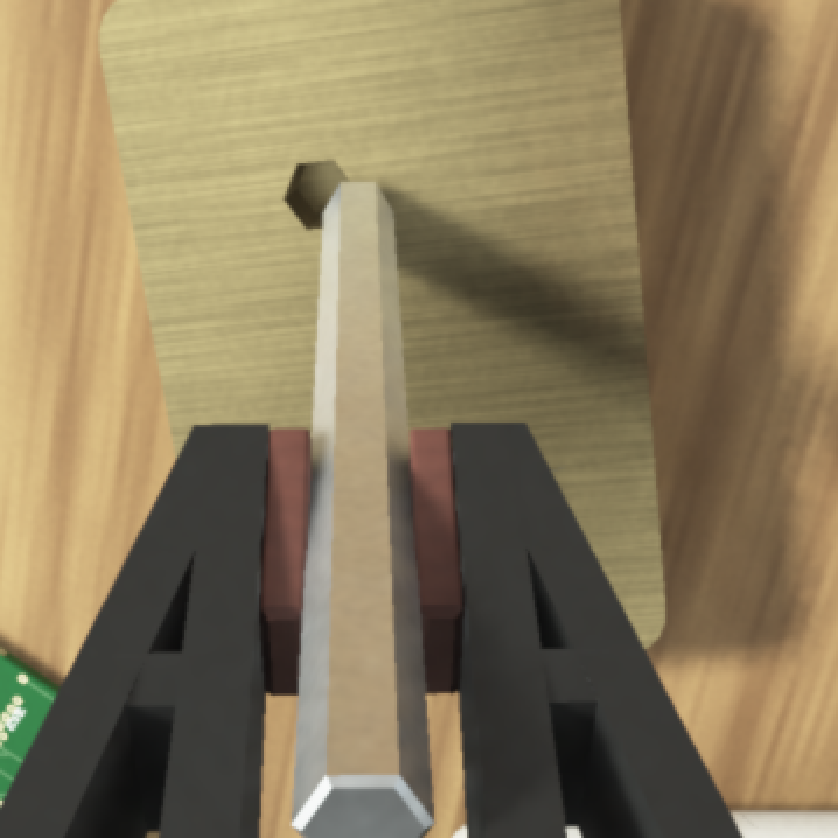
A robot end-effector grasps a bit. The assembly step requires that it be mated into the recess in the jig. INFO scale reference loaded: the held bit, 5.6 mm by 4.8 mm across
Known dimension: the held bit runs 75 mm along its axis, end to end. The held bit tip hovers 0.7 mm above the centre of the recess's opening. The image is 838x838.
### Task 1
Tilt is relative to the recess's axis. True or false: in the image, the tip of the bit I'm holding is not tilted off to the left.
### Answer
False
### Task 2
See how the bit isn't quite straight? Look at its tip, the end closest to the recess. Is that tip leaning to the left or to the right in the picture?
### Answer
Left
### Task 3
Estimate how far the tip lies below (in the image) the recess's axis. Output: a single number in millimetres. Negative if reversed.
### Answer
1
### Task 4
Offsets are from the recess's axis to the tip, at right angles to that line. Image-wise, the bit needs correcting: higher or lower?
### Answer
Higher
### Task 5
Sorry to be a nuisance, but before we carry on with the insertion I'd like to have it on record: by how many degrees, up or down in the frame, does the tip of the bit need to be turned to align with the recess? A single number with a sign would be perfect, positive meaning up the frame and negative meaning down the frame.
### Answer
-10°
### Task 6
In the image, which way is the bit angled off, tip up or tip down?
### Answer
Tip up
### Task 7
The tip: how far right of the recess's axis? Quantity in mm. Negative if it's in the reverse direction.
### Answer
3
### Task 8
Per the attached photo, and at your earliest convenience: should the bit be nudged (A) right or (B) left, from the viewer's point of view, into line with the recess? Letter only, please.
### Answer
B
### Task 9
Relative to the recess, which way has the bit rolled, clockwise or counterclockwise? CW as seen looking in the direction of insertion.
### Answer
Clockwise
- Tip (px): [358, 210]
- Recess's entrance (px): [320, 195]
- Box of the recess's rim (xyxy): [285, 160, 355, 229]
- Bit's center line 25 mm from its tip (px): [359, 331]
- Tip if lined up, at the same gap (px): [319, 196]
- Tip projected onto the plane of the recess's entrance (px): [359, 209]
